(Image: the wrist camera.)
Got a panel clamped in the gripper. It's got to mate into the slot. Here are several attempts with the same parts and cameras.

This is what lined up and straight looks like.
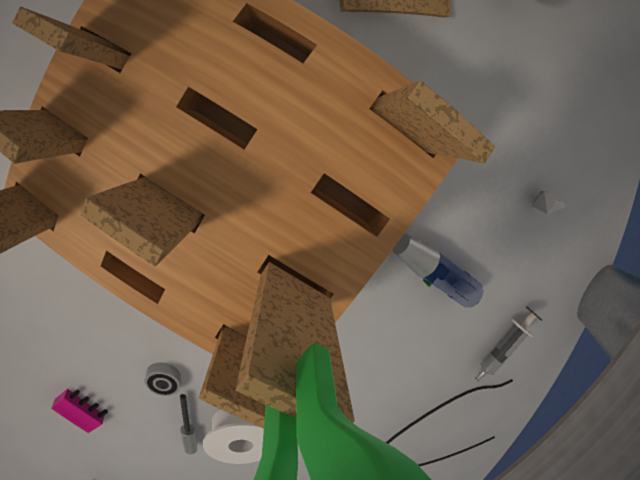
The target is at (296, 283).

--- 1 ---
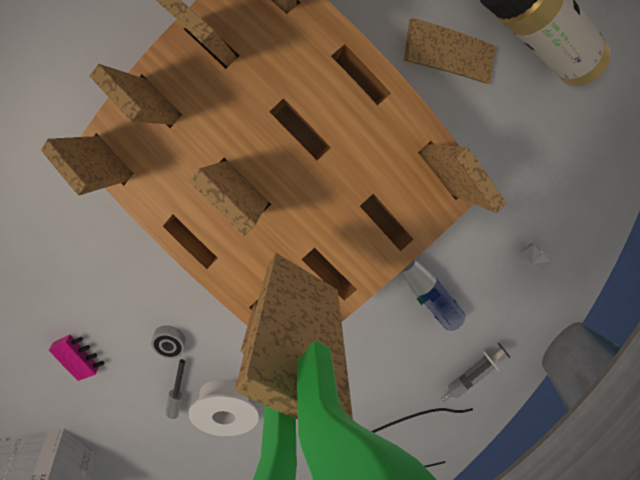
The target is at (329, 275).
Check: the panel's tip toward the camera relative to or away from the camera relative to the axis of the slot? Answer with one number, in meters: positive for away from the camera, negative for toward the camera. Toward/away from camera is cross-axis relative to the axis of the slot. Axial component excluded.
-0.0116

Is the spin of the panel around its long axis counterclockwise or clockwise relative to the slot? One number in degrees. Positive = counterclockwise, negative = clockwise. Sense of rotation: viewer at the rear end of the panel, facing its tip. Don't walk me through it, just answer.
12
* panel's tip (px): (303, 277)
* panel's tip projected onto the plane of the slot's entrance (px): (303, 250)

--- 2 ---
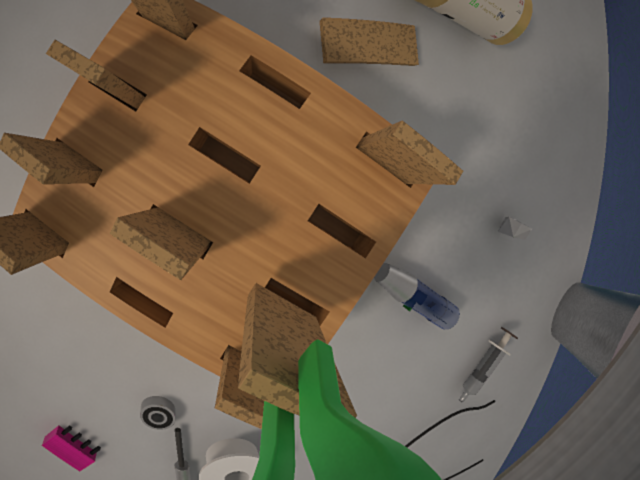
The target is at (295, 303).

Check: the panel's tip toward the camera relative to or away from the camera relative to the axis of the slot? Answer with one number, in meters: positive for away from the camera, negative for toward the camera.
-0.0042

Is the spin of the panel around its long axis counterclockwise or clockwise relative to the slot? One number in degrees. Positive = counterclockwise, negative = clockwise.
0
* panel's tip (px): (282, 306)
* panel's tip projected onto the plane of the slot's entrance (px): (280, 295)

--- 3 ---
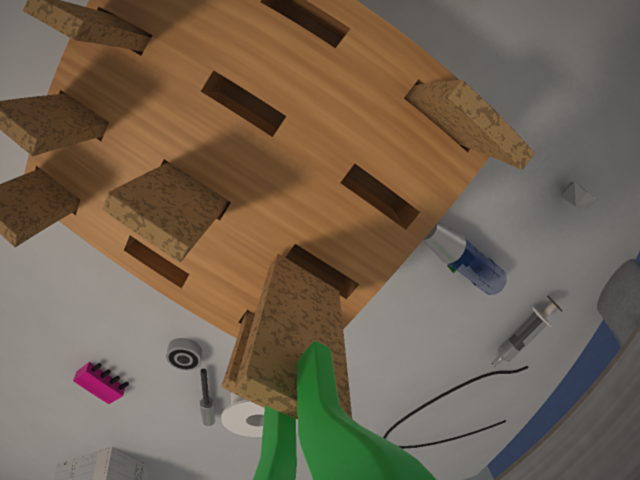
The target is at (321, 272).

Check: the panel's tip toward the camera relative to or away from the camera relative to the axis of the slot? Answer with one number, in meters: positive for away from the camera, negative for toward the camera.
0.0007

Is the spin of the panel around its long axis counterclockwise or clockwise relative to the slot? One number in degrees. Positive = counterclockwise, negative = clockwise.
0
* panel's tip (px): (304, 278)
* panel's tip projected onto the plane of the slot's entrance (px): (305, 273)

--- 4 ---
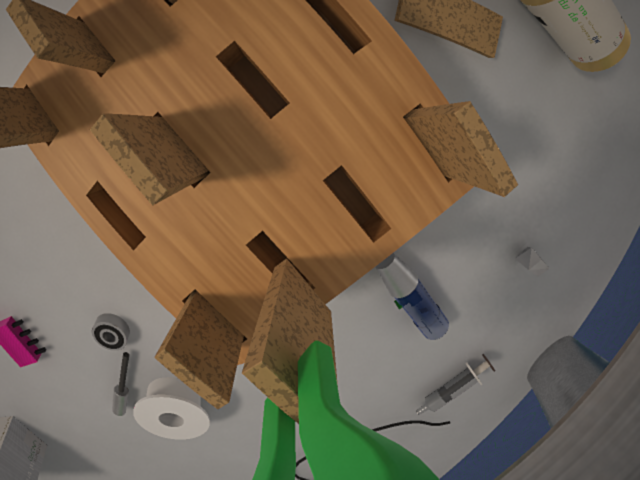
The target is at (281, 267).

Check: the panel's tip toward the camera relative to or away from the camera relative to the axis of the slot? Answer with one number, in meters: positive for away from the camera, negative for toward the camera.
0.0075

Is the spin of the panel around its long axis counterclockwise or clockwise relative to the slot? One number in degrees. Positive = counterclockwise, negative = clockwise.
-2
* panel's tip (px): (303, 289)
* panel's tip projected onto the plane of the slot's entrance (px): (303, 288)

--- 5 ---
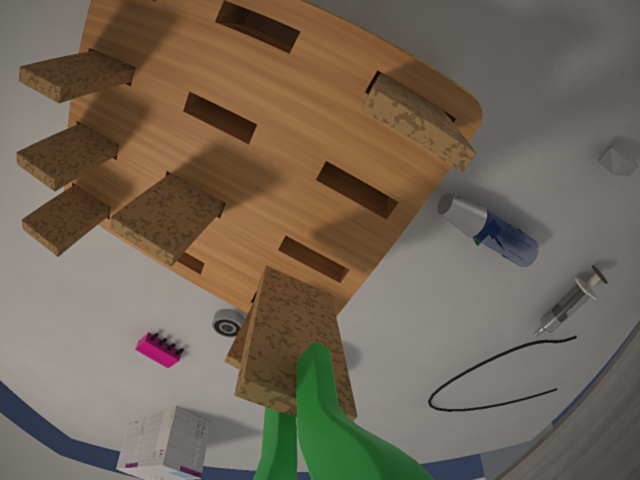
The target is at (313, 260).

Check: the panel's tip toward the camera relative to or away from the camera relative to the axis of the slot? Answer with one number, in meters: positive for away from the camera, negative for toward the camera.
0.0015

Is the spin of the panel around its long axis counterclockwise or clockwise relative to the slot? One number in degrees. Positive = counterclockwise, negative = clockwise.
0
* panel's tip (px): (296, 286)
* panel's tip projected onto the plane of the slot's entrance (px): (306, 260)

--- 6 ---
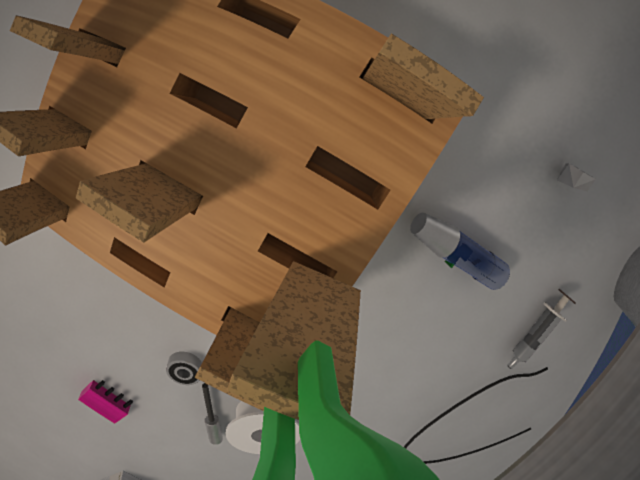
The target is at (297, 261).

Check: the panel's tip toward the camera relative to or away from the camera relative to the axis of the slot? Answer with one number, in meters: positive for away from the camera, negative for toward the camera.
0.0047

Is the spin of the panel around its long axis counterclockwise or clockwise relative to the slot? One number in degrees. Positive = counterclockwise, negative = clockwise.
8
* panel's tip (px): (324, 282)
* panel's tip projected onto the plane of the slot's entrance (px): (324, 278)

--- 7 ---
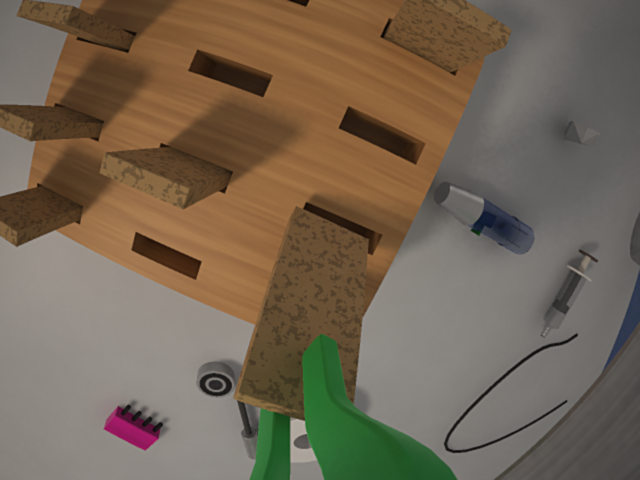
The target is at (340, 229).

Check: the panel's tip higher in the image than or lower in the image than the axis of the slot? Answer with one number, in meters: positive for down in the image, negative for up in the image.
-0.0016

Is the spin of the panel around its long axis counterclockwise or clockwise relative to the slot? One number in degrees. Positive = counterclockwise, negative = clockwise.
-4
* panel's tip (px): (329, 228)
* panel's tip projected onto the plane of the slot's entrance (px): (329, 224)
